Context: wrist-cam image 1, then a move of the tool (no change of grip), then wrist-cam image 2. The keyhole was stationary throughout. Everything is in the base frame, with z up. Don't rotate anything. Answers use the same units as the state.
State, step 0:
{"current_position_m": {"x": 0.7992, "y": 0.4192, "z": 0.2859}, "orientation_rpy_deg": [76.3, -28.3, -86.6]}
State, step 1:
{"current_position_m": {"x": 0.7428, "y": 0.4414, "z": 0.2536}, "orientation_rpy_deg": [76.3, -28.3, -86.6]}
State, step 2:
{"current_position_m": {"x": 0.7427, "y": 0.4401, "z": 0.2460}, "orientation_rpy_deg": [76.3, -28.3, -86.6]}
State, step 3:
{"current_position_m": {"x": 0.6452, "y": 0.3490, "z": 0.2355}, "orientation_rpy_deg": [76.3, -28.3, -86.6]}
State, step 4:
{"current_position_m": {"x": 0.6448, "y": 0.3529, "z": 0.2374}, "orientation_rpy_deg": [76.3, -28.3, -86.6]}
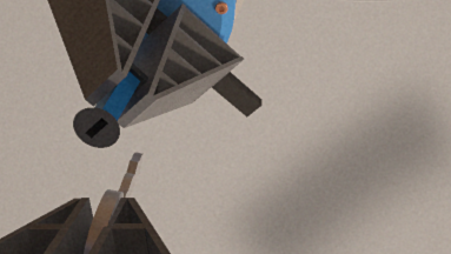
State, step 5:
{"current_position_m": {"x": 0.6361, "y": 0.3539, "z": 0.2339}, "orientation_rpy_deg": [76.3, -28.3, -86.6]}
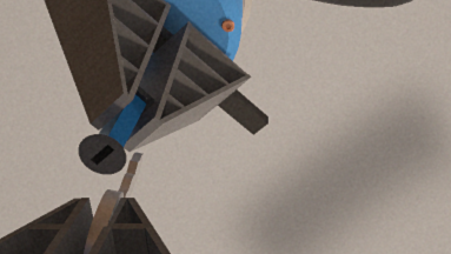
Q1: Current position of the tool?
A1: {"x": 0.6361, "y": 0.3539, "z": 0.2339}
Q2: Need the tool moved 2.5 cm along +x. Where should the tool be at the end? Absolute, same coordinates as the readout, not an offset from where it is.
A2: {"x": 0.6611, "y": 0.3539, "z": 0.2339}
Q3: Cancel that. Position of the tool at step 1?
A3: {"x": 0.7428, "y": 0.4414, "z": 0.2536}
